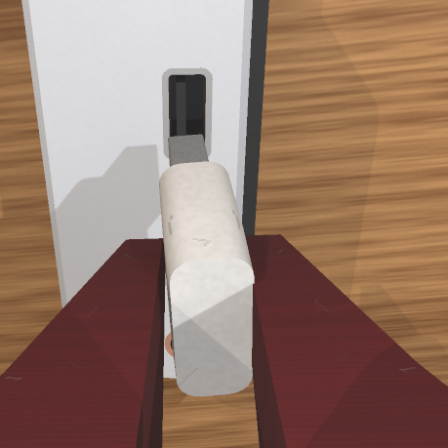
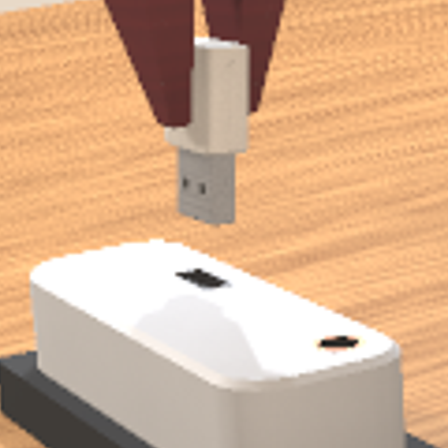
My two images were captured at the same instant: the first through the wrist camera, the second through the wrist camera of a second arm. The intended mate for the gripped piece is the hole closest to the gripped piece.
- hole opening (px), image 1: (187, 115)
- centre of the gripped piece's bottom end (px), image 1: (187, 175)
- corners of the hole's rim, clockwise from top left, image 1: (168, 74), (206, 74), (204, 154), (169, 154)
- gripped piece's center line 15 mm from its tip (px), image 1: (198, 241)
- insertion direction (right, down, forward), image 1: [0.02, -0.53, 0.85]
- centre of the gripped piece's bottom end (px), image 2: (206, 218)
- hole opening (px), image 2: (202, 279)
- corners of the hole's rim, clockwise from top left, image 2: (172, 274), (199, 268), (233, 284), (205, 290)
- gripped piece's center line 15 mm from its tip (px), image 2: (206, 129)
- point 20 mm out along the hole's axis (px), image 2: (193, 164)
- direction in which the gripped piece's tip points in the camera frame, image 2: [0.00, 0.96, 0.28]
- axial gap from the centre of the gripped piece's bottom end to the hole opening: 11.3 mm
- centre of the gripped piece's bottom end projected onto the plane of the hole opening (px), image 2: (211, 283)
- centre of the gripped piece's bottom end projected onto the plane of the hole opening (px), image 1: (187, 135)
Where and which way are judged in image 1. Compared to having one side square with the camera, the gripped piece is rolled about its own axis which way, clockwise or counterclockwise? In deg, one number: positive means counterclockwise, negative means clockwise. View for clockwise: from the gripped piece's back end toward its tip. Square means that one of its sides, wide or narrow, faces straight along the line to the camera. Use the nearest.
-6
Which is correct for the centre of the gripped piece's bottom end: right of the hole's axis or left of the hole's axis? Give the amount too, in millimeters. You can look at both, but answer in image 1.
0.0 mm
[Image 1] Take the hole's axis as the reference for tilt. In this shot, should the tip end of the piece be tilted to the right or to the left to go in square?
It should be tilted to the right.
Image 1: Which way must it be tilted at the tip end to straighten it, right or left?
right
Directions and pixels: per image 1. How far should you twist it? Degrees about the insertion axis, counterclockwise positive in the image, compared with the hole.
-2
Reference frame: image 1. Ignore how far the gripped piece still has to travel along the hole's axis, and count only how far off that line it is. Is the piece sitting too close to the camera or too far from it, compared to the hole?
Too far
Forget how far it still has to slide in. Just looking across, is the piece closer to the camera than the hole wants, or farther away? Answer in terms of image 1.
farther away
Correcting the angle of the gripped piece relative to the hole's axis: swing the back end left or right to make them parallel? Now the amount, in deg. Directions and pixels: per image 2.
4° left
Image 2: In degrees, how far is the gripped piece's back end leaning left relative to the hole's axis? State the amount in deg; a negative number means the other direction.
-4
